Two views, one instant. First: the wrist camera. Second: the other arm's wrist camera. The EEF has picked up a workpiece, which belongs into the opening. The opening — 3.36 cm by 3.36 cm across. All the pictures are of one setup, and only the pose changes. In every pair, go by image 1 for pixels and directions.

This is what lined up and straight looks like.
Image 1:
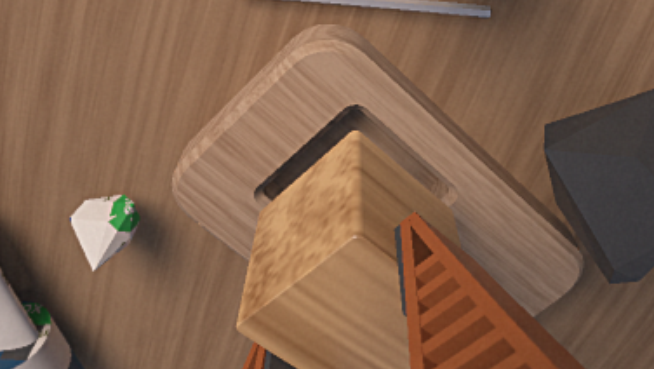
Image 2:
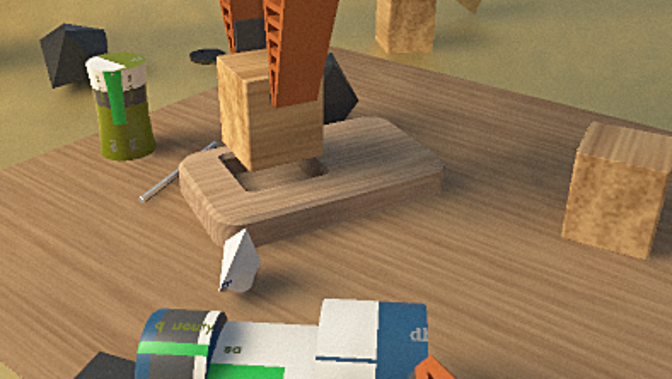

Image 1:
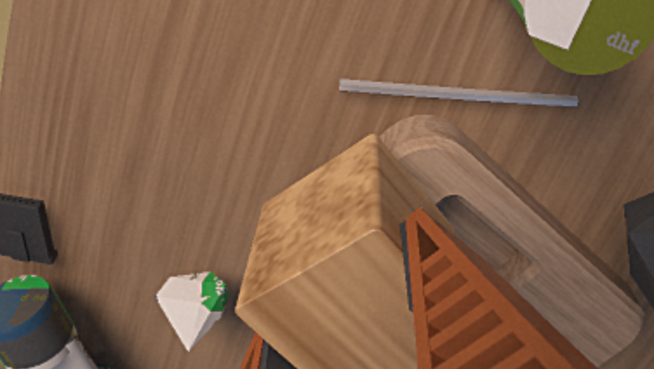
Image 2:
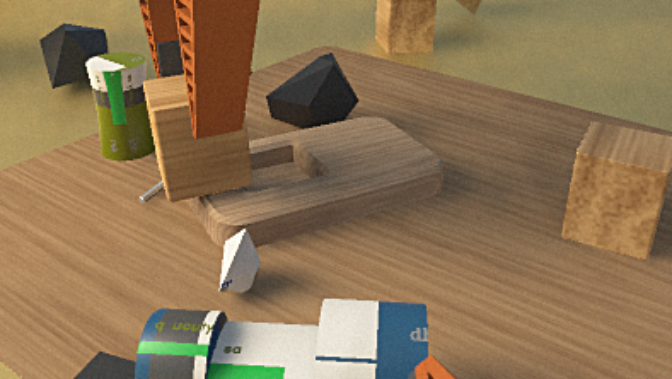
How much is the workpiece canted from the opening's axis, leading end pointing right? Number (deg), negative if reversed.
0.7
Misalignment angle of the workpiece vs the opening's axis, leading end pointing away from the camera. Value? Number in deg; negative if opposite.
3.2
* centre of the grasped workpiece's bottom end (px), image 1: (359, 219)
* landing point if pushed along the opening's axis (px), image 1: (358, 212)

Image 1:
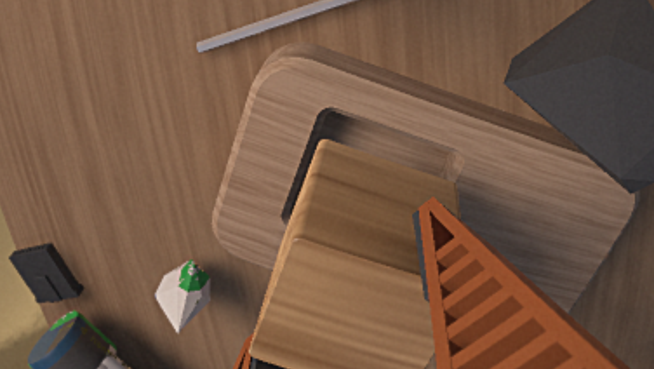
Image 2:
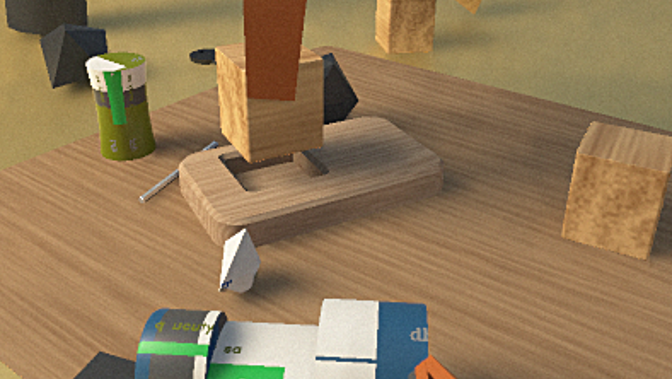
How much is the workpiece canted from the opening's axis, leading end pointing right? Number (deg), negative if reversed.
0.0
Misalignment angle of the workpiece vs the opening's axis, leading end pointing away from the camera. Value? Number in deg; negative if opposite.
0.0
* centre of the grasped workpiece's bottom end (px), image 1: (366, 217)
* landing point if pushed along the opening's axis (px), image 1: (369, 191)

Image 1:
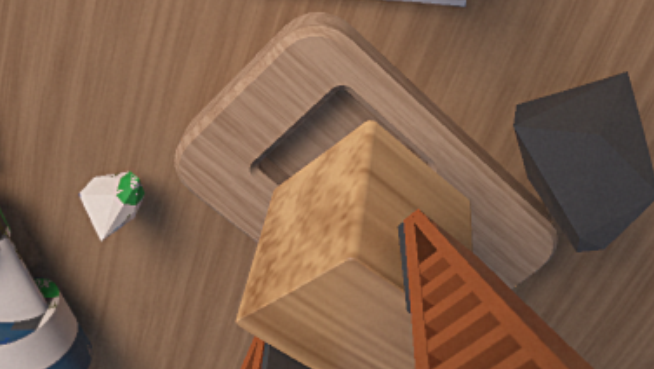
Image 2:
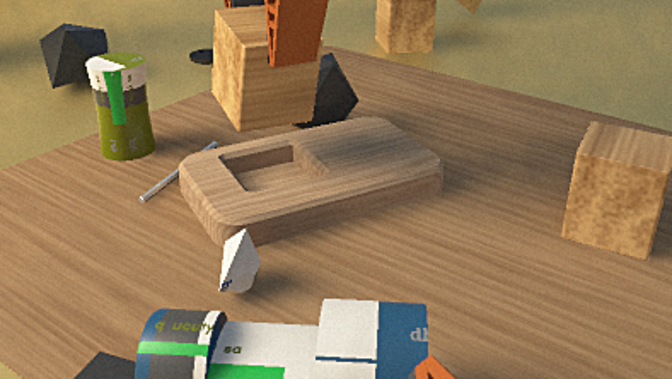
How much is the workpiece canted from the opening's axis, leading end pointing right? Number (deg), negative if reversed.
6.3
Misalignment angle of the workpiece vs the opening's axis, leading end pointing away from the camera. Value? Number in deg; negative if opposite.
-9.9
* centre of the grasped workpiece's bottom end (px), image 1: (371, 198)
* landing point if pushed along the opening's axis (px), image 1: (368, 148)

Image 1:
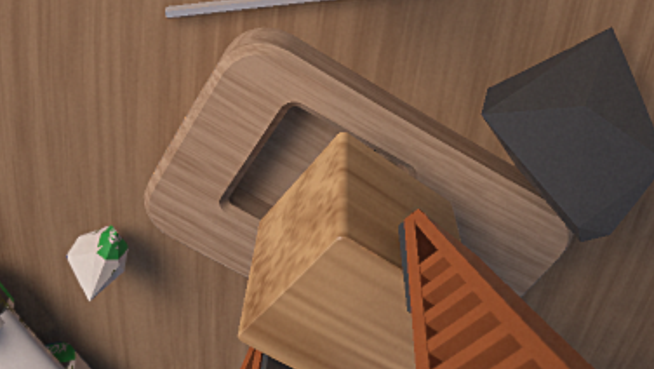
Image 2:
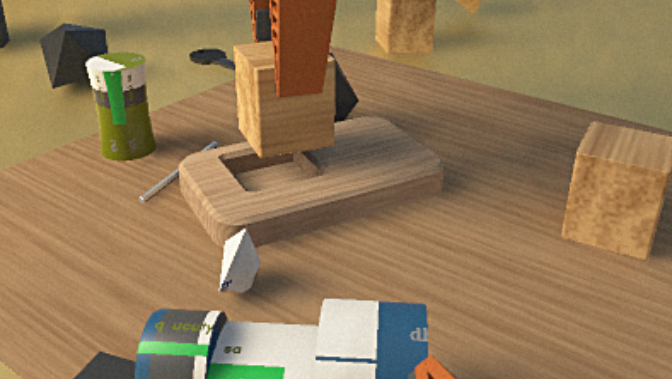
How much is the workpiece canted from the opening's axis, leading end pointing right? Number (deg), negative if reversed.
-0.3
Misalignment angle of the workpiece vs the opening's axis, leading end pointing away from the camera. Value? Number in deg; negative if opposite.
0.2
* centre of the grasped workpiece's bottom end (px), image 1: (354, 215)
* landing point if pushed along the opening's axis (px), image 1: (354, 194)

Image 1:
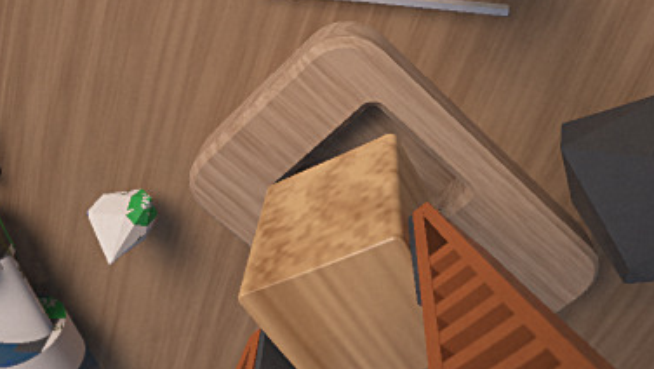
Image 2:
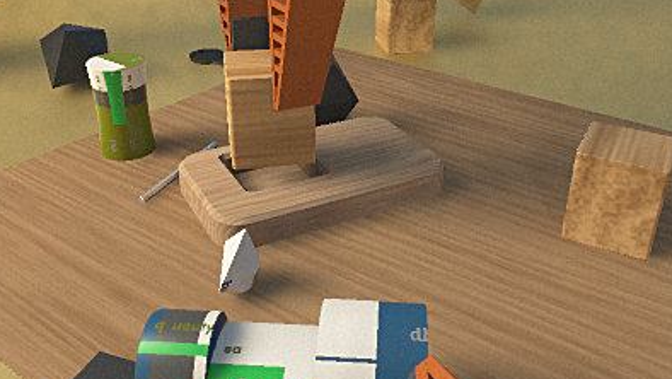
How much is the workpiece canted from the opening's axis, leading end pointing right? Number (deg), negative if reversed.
0.0
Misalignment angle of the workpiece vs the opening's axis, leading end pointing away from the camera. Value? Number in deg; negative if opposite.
0.0
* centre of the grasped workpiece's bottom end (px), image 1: (361, 214)
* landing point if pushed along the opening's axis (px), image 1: (362, 194)
